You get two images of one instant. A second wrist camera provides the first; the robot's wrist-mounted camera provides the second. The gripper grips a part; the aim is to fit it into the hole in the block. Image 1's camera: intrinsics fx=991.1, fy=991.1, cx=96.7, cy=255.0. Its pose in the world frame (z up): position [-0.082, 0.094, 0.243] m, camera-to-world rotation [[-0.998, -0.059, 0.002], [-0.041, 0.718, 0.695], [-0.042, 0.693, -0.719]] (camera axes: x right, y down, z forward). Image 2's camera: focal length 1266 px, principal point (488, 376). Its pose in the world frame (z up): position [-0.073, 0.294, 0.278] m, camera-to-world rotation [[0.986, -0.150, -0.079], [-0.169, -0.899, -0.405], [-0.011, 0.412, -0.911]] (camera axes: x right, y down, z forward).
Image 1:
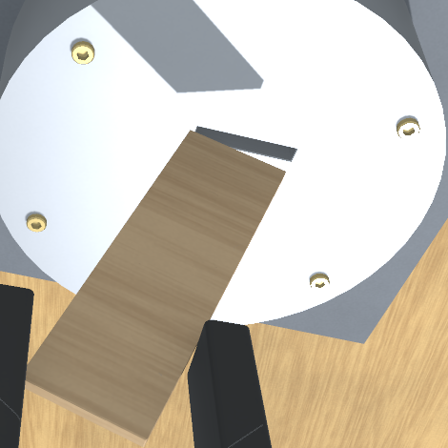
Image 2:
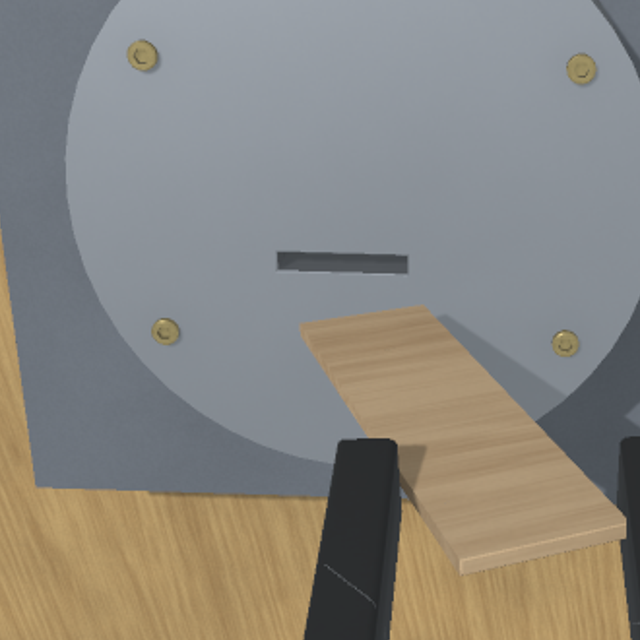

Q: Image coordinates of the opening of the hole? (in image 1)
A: (244, 144)
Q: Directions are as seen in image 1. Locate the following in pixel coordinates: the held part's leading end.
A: (236, 154)
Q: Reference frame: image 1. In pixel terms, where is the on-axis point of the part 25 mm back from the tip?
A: (196, 221)
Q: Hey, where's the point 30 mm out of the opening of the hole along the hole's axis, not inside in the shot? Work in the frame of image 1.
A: (254, 237)
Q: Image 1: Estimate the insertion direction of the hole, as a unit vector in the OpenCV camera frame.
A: [0.04, -0.69, 0.72]
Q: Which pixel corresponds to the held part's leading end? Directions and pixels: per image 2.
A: (362, 319)
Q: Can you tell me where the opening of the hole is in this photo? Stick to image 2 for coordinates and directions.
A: (342, 263)
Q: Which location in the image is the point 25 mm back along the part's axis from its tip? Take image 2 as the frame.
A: (408, 376)
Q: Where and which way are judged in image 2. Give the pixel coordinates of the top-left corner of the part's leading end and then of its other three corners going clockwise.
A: (299, 322), (422, 304), (423, 316), (300, 335)
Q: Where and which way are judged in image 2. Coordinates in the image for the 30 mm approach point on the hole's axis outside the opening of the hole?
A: (319, 328)
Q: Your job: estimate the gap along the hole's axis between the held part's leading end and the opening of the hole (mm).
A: 12
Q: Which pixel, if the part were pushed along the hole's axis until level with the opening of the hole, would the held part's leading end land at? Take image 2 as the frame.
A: (369, 294)
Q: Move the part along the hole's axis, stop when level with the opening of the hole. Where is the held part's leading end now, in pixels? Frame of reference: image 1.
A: (233, 119)
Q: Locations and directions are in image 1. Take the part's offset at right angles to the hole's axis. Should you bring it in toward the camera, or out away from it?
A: Out away from it
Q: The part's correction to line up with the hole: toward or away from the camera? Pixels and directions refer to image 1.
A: Away
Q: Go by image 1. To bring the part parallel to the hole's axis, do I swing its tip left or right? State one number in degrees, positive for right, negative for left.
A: -20
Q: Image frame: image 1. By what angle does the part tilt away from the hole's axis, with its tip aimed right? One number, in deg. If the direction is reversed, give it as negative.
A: 20
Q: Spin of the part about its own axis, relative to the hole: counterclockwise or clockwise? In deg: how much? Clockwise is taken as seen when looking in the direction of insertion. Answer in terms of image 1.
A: 2° counterclockwise
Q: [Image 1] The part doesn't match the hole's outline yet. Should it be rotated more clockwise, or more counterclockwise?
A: It should be rotated more clockwise.
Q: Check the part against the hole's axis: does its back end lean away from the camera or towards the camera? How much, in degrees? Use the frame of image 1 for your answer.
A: 9° towards
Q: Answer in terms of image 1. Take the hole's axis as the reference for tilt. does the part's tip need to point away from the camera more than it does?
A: no
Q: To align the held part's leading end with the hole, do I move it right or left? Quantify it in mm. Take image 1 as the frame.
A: 2 mm right
